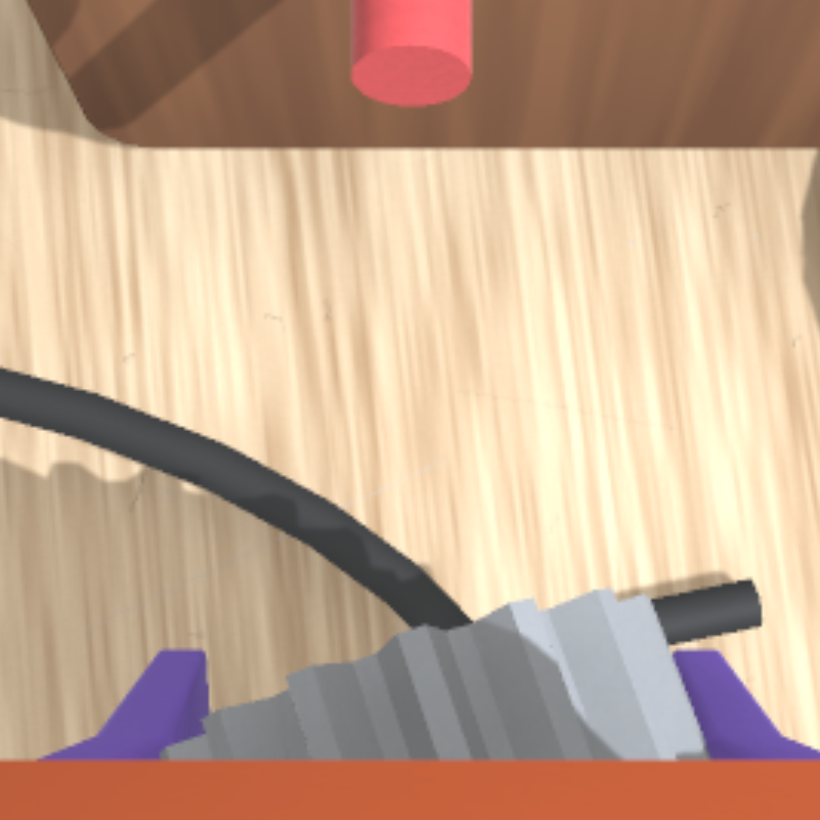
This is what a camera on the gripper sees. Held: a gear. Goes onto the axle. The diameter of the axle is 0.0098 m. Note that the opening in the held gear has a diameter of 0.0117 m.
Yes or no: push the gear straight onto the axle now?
No. Swing the gear's back end 18° left and 7° away from the camera, pivoting on its leading end. Move the gear 15.6 mm towards the camera. Then guide it straight on.

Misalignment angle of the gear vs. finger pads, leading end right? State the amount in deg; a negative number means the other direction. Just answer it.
-19

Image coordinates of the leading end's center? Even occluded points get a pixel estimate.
(408, 693)

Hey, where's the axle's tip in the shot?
(411, 77)

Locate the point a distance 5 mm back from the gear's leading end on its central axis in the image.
(426, 746)

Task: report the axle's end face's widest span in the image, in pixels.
119 px

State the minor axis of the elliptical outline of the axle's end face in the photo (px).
61 px

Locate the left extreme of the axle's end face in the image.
(351, 76)

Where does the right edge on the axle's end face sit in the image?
(470, 77)

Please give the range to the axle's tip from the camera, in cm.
12.5 cm

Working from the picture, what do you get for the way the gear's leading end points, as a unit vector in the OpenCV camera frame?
[-0.32, -0.92, 0.23]

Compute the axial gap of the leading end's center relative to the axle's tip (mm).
49.1 mm

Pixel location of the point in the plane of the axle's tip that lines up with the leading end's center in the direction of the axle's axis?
(410, 162)
